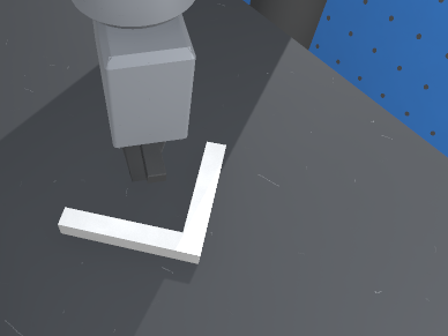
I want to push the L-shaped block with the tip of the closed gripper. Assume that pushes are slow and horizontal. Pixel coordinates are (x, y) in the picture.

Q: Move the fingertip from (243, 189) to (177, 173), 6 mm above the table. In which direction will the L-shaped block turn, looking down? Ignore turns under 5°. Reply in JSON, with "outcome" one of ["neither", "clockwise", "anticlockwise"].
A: {"outcome": "anticlockwise"}
